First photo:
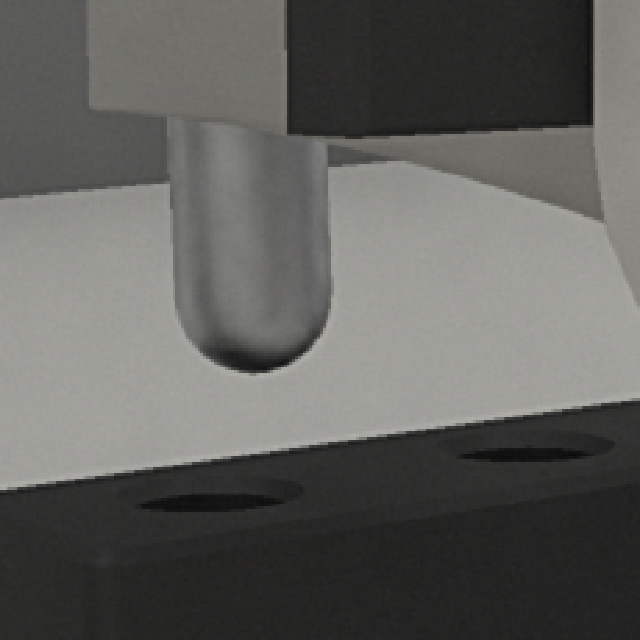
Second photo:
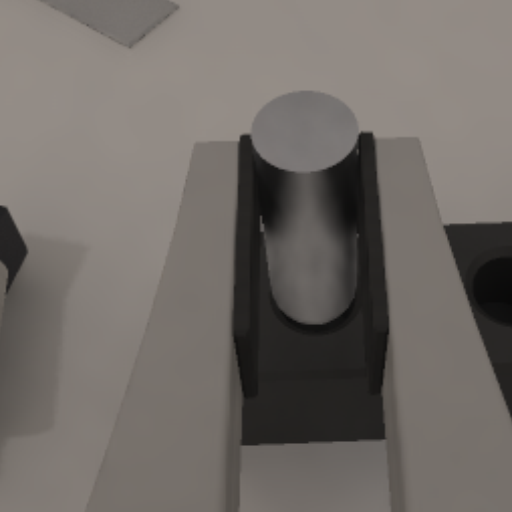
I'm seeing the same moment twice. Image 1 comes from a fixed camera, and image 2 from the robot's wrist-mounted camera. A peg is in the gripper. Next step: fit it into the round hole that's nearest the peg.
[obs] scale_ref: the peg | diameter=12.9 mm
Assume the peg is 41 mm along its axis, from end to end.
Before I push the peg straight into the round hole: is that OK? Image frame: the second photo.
Not yet. Shift the peg 8.4 mm away from the camera. Then push it straight in.
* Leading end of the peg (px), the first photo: [255, 371]
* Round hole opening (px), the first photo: [209, 492]
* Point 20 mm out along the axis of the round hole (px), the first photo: [201, 258]
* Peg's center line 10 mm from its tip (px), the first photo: [251, 249]
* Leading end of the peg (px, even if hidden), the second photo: [314, 302]
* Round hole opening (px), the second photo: [316, 293]
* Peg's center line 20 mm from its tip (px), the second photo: [310, 228]
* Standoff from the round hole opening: 11.4 mm
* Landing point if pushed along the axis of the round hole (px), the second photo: [316, 337]
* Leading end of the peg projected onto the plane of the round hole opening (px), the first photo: [260, 508]

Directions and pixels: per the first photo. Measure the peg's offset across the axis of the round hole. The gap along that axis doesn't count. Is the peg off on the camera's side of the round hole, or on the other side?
the camera's side

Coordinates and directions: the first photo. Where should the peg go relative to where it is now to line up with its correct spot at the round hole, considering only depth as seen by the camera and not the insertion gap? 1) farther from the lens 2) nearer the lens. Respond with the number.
1
